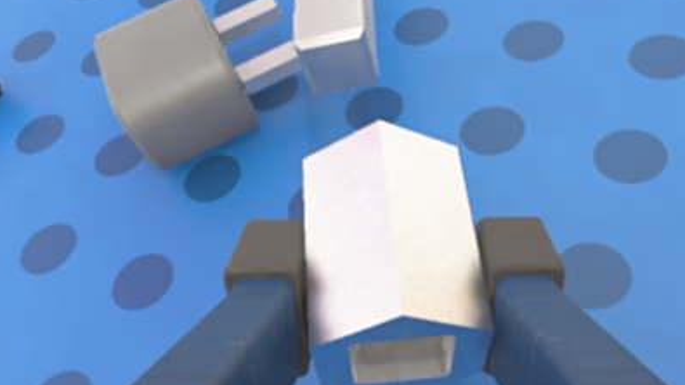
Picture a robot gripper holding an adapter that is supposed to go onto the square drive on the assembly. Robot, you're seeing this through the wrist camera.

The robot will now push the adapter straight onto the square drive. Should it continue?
No. Swing the adapter's rear end 2 degrees left, pivoting on its leading end. Turn it 10 degrees counterclockwise, as seen from its rear end. Move the adapter 6 mm left and 1 mm to the far side. Then slide it straight on.
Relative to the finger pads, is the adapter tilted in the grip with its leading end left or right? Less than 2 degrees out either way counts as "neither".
left
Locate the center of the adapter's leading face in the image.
(381, 181)
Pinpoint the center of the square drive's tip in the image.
(337, 67)
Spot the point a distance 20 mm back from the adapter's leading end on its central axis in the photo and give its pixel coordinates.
(394, 291)
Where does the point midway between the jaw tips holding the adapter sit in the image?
(394, 270)
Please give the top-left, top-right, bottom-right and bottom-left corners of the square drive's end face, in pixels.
(299, 49), (359, 36), (373, 85), (317, 96)
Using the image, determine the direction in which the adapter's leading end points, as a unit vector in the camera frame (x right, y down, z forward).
[-0.10, -0.85, 0.51]
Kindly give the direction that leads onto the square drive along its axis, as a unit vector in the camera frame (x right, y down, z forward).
[-0.06, -0.86, 0.51]
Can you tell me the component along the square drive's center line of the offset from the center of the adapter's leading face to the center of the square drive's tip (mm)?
27
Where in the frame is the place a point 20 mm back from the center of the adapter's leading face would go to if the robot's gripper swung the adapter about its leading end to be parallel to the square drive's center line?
(388, 292)
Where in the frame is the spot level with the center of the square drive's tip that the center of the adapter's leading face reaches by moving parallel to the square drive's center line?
(373, 63)
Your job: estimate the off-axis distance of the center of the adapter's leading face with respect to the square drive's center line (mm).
6
